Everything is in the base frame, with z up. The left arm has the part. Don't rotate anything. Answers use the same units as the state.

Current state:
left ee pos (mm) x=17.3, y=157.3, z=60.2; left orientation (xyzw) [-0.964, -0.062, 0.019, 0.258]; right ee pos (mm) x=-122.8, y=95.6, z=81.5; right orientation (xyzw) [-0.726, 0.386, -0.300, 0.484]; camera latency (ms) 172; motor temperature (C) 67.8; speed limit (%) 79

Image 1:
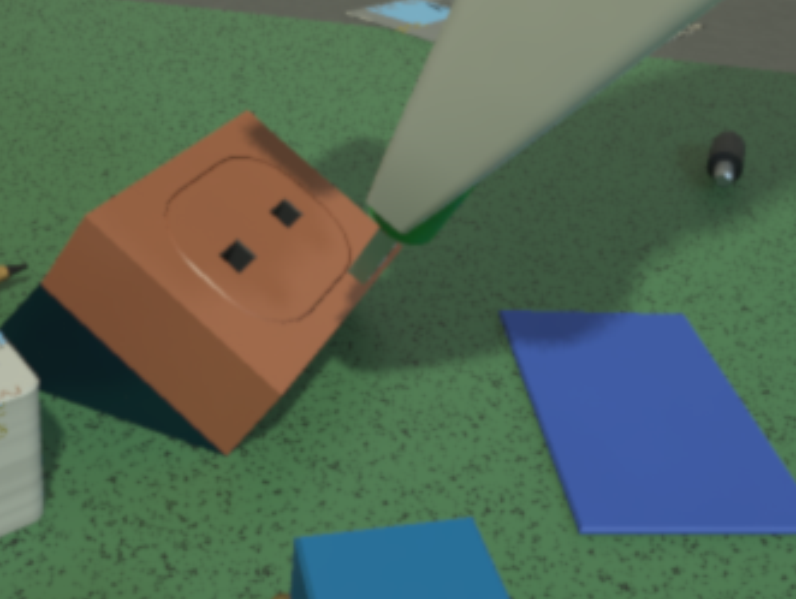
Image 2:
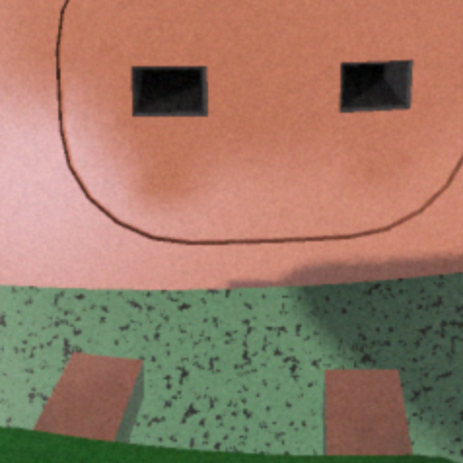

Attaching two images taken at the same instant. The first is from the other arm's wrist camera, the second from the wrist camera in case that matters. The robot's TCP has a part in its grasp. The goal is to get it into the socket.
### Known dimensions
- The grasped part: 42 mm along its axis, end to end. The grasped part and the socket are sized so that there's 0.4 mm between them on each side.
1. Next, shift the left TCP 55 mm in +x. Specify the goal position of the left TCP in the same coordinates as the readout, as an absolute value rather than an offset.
x=72.3, y=157.3, z=60.2
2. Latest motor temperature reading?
67.8 C
